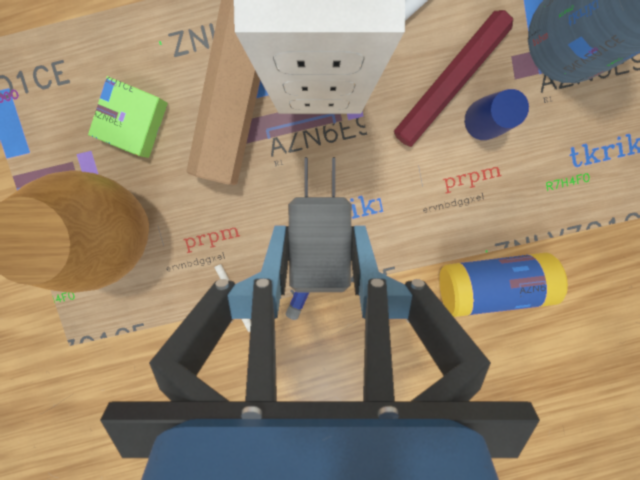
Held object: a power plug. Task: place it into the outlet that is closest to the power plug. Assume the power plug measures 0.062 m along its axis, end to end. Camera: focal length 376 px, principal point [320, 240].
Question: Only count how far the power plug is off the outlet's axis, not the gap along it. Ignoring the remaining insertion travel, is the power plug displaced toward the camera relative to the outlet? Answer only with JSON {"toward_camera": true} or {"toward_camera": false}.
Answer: {"toward_camera": false}
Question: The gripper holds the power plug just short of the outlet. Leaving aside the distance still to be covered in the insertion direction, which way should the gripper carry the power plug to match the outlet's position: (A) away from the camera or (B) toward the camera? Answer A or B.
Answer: B
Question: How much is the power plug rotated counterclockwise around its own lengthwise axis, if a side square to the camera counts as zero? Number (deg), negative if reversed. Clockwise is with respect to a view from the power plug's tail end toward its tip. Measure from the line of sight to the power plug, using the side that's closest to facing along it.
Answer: 0
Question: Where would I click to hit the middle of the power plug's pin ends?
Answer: [319, 157]
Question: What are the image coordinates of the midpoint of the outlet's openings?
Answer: [319, 88]
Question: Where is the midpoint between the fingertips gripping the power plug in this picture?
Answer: [319, 236]
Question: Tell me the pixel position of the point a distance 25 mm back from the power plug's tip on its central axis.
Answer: [319, 211]
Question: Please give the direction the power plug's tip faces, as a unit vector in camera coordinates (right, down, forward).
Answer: [0.00, -0.99, -0.13]
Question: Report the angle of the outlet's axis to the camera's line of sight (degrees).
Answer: 76
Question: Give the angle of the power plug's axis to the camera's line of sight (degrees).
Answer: 85
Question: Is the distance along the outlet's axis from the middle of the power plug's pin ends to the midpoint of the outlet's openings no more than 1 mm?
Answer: No
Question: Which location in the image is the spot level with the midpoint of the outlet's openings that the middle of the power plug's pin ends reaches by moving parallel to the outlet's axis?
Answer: [319, 90]
